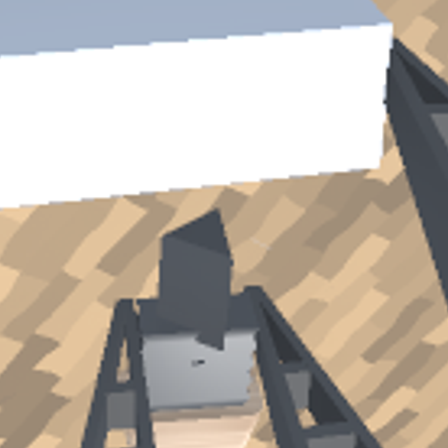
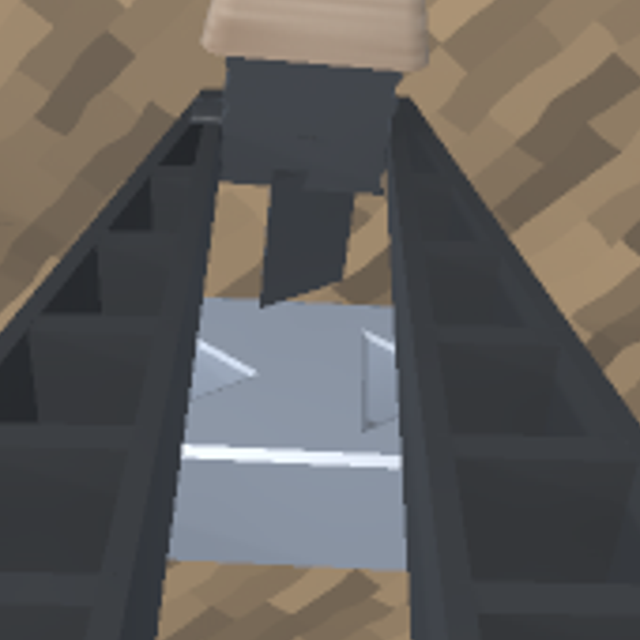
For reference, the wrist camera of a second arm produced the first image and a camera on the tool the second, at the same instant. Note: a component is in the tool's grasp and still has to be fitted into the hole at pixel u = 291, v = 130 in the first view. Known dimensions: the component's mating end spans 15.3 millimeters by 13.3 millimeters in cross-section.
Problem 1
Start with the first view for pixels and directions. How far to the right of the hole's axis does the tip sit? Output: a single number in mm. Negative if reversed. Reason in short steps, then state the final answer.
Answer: Tip at (204, 232), hole at (291, 130)
Gap along the axis ≈ 22.7 mm
Pushed straight in, it lands at (205, 137)
Its miss has a component of 86.3 px to the left
Scale that way ≈ 5.16 px/mm
Offset = 86.3 / 5.16 = 16.7 mm
Final answer: -16.7

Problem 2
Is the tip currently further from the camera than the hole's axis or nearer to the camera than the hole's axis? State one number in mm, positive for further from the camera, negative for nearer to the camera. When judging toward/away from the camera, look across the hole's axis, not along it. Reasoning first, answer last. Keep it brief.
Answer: The first view: tip at (204, 232), hole at (291, 130)
The second view: tip at (289, 277), hole at (187, 369)
Let g be the gap along the axis, d the offset away from the first view's camera, and s the offset to the right in the first view
s ≈ -16.7 mm
In the first view it looks 21.6 mm out along the axis: 0.84 g - 0.54 d - 0.03 s = 21.6
In the second view it looks 12.4 mm out along the axis: 0.63 g + 0.77 d - 0.06 s = 12.4
Solving: g = 22.7 mm, d = -3.8 mm
Final answer: -3.8

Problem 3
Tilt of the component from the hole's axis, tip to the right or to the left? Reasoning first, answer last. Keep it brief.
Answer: Tip at (204, 232)
50 mm back along its center line: (188, 404)
If it were straight, that would be at (203, 414)
The difference has a component of 16.4 px to the left
At about 4.46 px/mm, that's 16.4 / 4.46 = 3.7 mm
Its back end leans asin(3.7 / 50) = 4° that way, so its tip points to the right
Final answer: Right

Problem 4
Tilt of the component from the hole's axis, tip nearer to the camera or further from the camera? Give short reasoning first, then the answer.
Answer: Tip at (204, 232)
50 mm back along its center line: (188, 404)
If it were straight, that would be at (203, 414)
The difference has a component of 7.8 px further from the camera
At about 3.78 px/mm, that's 7.8 / 3.78 = 2.1 mm
Its back end leans asin(2.1 / 50) = 2° that way, so its tip points nearer to the camera
Final answer: Nearer
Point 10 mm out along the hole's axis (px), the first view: (289, 173)
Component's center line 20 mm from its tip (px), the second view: (300, 179)
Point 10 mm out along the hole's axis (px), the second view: (185, 329)
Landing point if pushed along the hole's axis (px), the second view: (286, 371)

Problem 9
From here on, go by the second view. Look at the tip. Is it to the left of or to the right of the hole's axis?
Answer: Right

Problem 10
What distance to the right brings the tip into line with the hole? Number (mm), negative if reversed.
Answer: -17.1
